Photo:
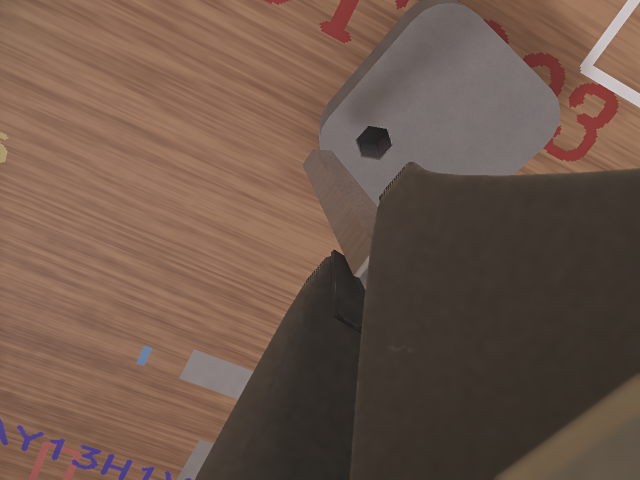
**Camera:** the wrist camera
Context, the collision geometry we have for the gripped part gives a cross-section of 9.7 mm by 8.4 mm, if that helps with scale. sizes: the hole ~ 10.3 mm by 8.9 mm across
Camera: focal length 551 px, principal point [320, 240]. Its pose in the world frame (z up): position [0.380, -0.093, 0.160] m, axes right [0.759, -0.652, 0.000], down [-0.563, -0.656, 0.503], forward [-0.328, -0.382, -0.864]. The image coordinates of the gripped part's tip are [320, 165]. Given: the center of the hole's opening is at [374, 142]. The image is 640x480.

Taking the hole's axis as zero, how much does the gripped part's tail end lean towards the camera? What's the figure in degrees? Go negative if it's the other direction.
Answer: 10

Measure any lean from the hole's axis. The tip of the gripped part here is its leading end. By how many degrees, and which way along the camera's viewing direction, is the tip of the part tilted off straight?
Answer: 10° away from the camera

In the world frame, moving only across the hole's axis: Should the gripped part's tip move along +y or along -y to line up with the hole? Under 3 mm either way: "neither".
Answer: -y

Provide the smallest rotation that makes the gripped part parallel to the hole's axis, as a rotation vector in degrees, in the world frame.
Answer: [4, -13, 0]

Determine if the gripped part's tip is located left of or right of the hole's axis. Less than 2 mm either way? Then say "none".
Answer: Left

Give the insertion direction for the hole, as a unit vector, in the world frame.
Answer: [0.00, 0.00, -1.00]

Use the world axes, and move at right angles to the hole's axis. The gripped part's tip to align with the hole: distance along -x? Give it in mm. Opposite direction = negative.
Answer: -12.3

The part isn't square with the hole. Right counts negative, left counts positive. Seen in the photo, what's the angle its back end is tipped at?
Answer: -8°

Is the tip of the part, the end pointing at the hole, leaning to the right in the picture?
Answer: No

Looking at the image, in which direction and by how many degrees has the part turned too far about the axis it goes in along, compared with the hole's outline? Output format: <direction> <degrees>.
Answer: counterclockwise 4

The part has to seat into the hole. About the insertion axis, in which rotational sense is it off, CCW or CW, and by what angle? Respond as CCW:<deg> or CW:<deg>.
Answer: CCW:4
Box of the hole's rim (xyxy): [356, 126, 391, 158]
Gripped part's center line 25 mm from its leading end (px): [334, 188]
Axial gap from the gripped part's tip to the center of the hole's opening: 12.7 mm
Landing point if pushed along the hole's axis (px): [320, 148]
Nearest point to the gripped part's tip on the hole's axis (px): [378, 160]
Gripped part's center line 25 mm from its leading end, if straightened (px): [320, 209]
